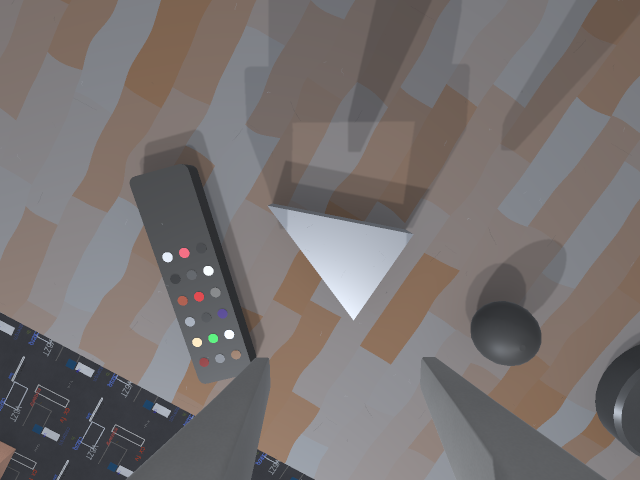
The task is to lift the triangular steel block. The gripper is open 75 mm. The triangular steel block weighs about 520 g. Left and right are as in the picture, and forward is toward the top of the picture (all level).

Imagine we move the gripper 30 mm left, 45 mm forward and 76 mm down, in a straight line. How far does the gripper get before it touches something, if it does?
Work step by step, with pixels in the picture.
Path of the gripper's tip: [345, 372] to [296, 251]
Height above the table: 85 mm to 9 mm
After 79 mm, a finger hits the triangular steel block at [358, 274].
Answer: About 79 mm

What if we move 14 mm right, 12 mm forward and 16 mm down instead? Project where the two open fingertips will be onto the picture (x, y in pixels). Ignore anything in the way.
[300, 334] and [440, 334]

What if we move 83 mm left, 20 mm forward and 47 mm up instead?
[15, 393] and [225, 393]

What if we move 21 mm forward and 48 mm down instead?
[281, 299] and [400, 299]

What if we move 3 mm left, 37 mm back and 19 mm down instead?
[271, 413] and [402, 413]

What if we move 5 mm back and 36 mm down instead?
[279, 347] and [403, 346]

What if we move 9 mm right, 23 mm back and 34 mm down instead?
[293, 376] and [416, 375]
